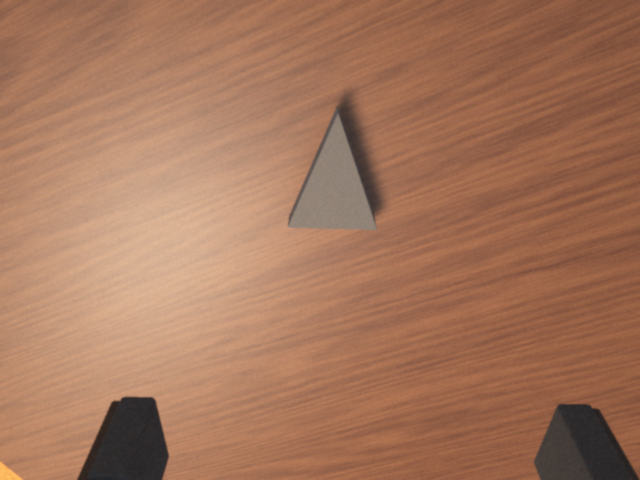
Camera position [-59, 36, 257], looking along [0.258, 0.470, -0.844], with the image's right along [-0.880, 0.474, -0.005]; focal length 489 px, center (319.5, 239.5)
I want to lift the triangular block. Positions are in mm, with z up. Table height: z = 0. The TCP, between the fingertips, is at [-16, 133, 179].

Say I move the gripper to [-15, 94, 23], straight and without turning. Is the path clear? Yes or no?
Yes

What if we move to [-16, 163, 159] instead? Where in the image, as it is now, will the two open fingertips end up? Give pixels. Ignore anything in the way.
[241, 427] and [544, 432]

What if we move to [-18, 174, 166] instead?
[262, 464] and [567, 469]

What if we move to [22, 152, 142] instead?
[141, 399] and [411, 403]
